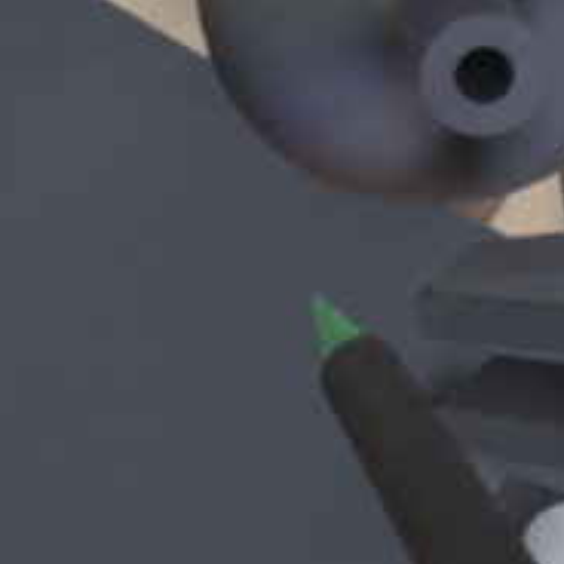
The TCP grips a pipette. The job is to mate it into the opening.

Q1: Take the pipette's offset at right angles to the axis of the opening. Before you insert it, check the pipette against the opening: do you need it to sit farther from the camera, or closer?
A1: Closer
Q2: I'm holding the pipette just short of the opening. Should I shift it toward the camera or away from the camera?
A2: I should shift it toward the camera.
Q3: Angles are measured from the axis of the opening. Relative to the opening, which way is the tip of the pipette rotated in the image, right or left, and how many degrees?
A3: Left, 10 degrees
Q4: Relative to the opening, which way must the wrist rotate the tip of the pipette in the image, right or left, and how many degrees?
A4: Right, 10 degrees
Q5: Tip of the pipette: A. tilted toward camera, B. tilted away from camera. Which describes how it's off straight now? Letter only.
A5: B
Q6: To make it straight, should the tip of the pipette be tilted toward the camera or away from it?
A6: The tip should be tilted 2° toward the camera.
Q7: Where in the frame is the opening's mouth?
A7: (484, 75)
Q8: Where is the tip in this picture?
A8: (316, 299)
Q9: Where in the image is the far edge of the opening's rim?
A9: (490, 103)
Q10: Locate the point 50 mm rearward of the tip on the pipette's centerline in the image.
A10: (459, 539)
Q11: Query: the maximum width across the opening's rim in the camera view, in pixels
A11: 61 px
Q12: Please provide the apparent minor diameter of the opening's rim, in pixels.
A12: 57 px
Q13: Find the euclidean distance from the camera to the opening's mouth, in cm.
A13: 15.8 cm
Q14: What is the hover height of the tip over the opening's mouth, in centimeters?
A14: 0.1 cm
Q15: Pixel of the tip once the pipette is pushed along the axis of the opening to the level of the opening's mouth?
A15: (316, 294)
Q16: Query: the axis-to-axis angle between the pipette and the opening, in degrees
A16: 10°
